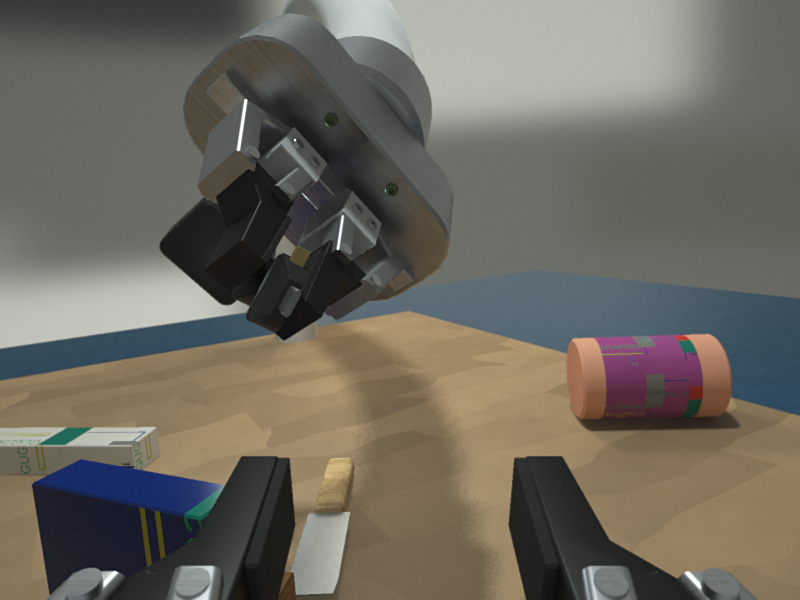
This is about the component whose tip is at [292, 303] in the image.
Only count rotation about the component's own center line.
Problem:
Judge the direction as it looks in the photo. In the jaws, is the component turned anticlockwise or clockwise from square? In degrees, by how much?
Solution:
anticlockwise, 16.1°
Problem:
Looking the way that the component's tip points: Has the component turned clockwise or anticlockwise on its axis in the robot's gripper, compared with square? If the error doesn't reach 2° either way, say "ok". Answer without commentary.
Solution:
clockwise
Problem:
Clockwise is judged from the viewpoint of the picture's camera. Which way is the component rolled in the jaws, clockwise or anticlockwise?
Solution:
anticlockwise
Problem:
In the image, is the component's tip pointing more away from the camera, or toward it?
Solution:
toward
